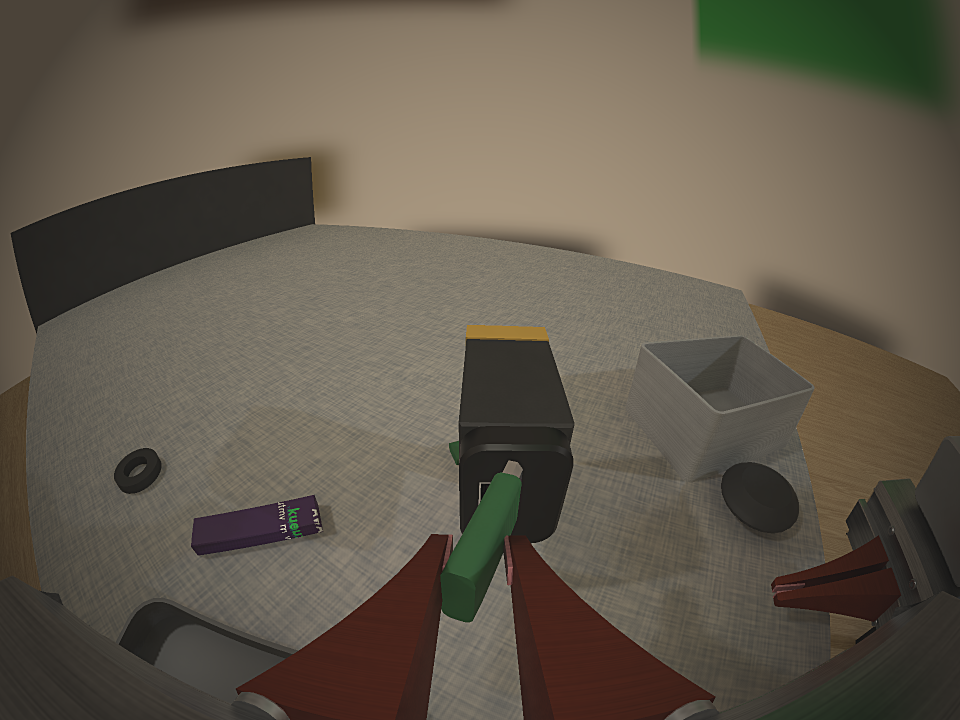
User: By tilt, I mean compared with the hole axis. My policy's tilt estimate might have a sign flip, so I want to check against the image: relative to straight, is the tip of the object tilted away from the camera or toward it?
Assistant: The tip is tilted away from the camera.

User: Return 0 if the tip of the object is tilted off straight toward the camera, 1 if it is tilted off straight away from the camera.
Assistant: 1

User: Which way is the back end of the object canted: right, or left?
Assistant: It's canted left.

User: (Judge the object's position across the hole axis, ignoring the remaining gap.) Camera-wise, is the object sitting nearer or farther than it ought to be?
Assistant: nearer

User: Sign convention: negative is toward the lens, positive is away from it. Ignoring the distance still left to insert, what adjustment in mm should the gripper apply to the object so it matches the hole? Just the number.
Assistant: 17.7

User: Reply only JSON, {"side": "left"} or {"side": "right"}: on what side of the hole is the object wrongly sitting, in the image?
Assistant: {"side": "right"}
